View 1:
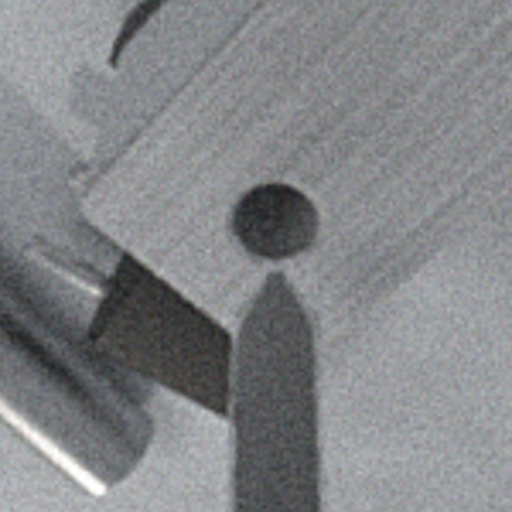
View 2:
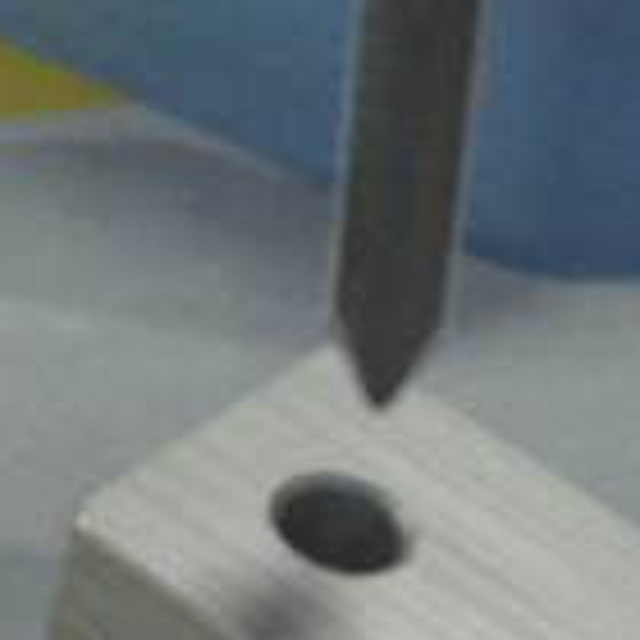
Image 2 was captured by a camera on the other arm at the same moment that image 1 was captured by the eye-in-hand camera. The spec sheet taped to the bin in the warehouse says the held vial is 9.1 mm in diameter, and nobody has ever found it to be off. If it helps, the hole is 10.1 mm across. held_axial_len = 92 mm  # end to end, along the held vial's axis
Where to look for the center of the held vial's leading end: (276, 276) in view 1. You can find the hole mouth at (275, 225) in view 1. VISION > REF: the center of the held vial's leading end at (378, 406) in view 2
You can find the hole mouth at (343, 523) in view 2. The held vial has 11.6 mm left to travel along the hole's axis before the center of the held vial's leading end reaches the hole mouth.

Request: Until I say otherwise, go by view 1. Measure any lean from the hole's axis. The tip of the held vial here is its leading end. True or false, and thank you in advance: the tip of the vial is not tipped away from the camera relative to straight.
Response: True
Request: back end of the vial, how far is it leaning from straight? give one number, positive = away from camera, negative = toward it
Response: +8°
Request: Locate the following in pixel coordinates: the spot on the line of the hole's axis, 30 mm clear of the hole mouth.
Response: (276, 377)
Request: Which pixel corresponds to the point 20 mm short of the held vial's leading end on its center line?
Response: (276, 409)
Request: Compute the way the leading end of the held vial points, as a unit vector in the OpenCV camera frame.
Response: [0.00, -0.74, 0.68]
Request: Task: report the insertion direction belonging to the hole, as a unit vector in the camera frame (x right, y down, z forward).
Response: [0.00, -0.63, 0.78]
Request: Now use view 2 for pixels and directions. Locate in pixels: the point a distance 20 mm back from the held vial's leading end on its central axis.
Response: (401, 186)
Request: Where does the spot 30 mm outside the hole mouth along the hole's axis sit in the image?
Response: (436, 206)
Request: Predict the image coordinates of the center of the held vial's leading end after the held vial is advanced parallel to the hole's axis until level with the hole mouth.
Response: (344, 523)
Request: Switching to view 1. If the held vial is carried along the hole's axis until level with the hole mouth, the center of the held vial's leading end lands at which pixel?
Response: (275, 225)
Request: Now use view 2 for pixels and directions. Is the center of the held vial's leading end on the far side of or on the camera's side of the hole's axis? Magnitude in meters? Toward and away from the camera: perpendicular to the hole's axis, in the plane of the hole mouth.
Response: 0.0000 m
